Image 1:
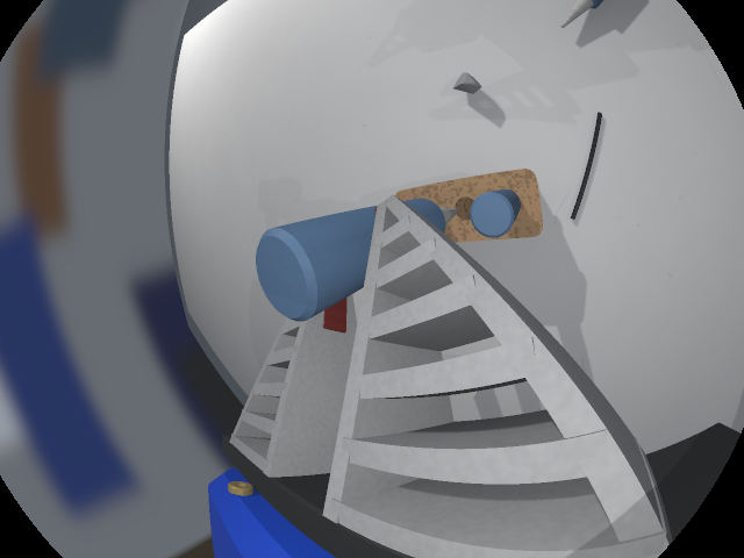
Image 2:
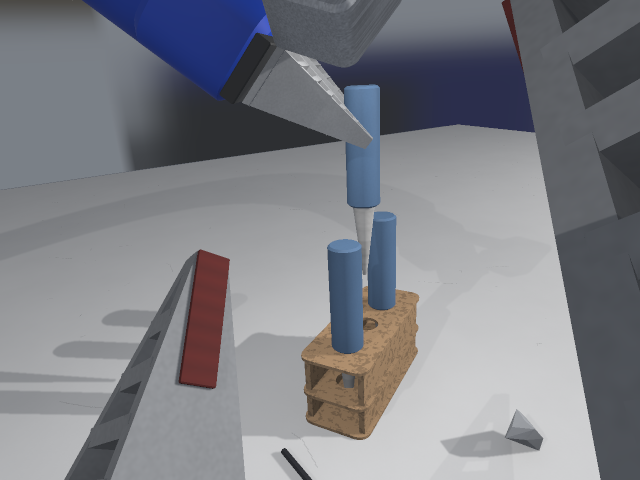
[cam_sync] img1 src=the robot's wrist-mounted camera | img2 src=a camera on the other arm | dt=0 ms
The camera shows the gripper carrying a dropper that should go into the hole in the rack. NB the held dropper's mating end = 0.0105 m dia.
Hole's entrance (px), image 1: (466, 208)
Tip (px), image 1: (456, 210)
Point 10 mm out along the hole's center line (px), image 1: (461, 210)
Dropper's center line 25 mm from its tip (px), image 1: (436, 218)
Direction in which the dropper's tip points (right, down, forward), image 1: [0.61, -0.30, 0.74]
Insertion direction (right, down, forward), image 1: [0.61, -0.30, 0.74]
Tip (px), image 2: (364, 274)
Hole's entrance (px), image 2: (366, 323)
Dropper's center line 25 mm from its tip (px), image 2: (364, 227)
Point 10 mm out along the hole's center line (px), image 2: (365, 307)
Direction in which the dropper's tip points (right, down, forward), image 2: [0.05, 0.94, 0.35]
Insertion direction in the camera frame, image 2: [0.05, 0.94, 0.35]
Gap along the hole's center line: 30.9 mm
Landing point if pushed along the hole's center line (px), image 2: (365, 327)
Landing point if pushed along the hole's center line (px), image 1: (472, 205)

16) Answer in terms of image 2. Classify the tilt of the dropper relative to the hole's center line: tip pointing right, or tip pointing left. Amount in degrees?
0°

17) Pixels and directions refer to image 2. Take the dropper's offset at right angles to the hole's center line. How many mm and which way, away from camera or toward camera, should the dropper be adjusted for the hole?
4.0 mm away from the camera.

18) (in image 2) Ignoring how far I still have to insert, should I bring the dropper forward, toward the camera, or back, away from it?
I should bring it back.

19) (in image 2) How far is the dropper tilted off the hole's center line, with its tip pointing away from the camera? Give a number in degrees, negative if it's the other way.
0

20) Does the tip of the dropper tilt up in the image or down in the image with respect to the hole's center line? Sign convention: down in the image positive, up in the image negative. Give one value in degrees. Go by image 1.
0
